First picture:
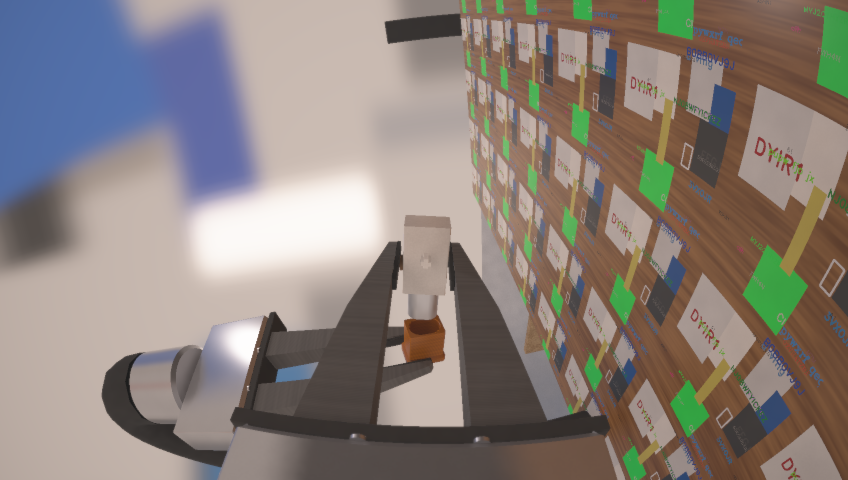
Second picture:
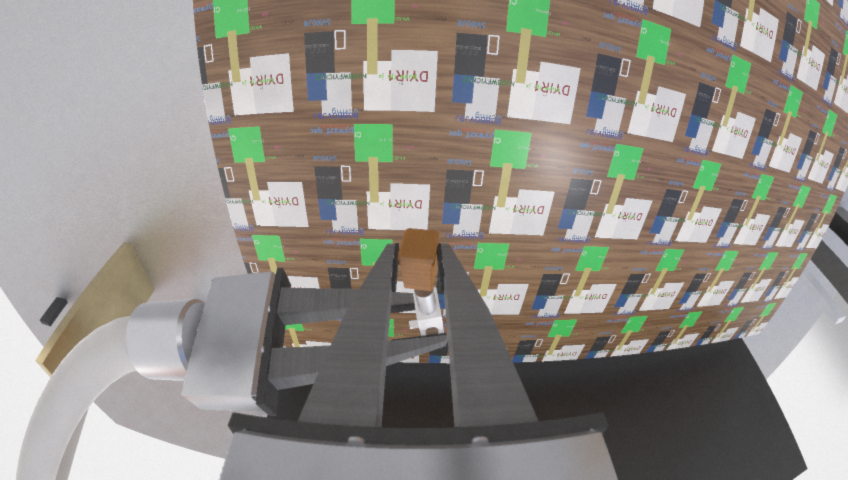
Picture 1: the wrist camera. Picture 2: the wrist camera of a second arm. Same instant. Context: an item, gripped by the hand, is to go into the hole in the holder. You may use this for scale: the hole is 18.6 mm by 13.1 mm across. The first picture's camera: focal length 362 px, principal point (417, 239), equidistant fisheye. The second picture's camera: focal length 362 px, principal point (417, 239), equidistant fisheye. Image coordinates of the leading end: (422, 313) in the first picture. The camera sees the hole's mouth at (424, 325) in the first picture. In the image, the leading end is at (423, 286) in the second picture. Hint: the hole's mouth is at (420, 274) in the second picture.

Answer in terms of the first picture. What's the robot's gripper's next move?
Tilt the item's rear end 5 degrees nearer to the camera, pivoting on its leading end. Roll it 17 degrees anticlockwise, as seen from its rear end. Shift the item 1.8 mm to the right and 0.8 mm nearer to the camera. Then push it straight in.
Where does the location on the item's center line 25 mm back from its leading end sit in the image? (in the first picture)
(424, 277)
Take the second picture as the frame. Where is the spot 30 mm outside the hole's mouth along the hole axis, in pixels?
(422, 304)
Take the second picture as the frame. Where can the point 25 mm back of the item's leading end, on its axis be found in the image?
(428, 308)
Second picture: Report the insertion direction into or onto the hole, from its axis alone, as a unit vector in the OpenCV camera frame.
[-0.05, -0.70, -0.71]
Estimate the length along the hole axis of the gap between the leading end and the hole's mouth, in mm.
9.0
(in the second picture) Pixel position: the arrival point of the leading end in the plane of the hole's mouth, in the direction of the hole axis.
(422, 276)
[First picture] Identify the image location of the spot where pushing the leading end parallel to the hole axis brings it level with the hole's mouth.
(421, 324)
